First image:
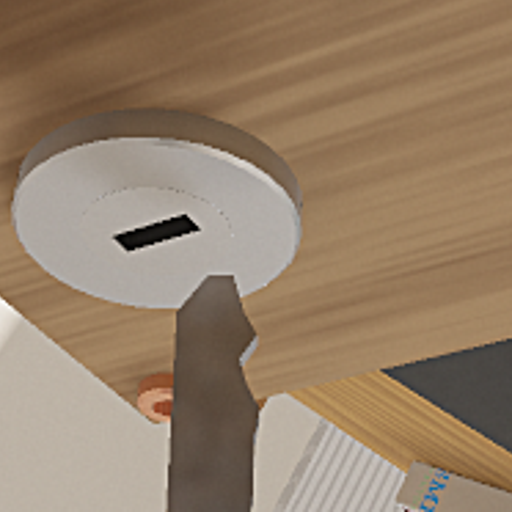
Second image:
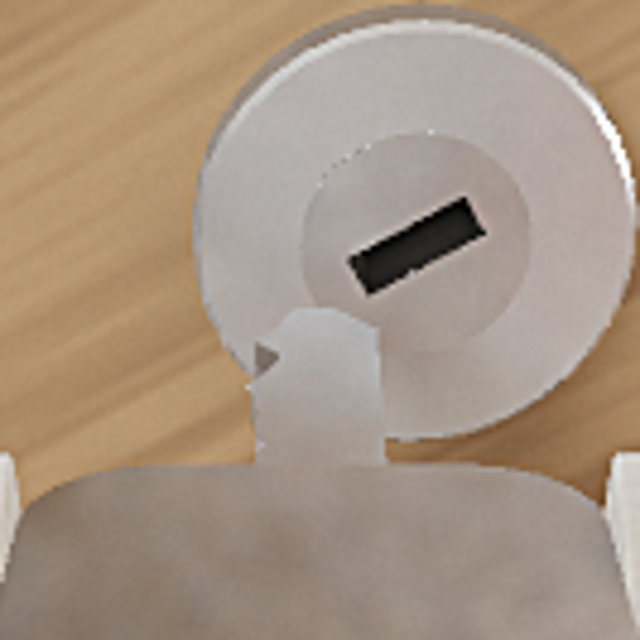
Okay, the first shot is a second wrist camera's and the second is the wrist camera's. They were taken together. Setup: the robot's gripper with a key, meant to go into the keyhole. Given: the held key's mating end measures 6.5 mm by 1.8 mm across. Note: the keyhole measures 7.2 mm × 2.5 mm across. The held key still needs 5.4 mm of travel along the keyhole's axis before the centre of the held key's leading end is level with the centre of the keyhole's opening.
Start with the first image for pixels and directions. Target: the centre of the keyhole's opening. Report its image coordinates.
(155, 232)

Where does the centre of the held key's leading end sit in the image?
(221, 280)

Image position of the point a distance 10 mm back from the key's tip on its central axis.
(217, 410)

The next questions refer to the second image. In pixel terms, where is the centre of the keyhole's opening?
(415, 246)

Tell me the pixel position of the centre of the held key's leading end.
(312, 324)

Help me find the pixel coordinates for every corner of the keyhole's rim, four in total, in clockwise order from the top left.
(345, 259), (464, 194), (486, 233), (368, 296)

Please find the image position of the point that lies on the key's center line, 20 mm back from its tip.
(312, 488)

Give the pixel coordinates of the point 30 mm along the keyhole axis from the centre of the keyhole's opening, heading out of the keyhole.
(470, 521)

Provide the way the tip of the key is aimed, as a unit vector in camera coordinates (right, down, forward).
[0.00, -0.52, 0.86]

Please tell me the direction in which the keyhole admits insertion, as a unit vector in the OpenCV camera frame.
[-0.04, -0.56, 0.82]

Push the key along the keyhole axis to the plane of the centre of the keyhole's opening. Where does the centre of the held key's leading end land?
(309, 282)

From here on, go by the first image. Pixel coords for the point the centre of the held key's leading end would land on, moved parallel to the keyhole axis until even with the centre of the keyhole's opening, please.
(225, 220)

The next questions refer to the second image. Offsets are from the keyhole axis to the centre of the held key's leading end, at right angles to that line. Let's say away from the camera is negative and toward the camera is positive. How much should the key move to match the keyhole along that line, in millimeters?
+1.1 mm

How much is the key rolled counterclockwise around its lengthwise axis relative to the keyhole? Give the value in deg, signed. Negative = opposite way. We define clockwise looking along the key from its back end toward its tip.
-29

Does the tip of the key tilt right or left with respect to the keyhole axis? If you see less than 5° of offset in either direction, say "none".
none

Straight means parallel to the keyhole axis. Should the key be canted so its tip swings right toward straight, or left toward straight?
Left

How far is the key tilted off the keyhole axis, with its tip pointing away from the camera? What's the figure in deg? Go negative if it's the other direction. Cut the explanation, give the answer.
4

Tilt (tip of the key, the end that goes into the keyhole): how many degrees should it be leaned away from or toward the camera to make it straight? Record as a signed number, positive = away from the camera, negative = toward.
-4°

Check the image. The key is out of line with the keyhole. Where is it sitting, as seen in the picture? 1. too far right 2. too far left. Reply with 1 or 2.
2

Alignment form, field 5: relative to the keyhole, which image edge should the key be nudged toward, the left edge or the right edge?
Right edge

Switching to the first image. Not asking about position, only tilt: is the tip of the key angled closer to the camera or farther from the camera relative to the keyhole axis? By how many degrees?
3° closer

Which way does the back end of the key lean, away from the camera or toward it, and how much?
Away from the camera, 3 degrees.
